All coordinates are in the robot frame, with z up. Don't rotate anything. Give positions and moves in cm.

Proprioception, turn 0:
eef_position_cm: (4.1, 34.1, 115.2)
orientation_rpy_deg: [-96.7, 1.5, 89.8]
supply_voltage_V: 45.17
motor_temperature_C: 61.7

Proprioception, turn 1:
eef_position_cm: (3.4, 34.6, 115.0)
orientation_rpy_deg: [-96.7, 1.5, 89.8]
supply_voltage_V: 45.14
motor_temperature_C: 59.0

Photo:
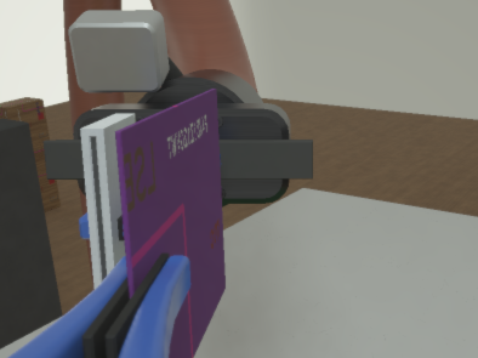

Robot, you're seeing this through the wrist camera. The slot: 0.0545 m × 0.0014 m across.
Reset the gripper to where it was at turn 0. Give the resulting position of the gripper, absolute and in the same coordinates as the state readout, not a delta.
(4.1, 34.1, 115.2)
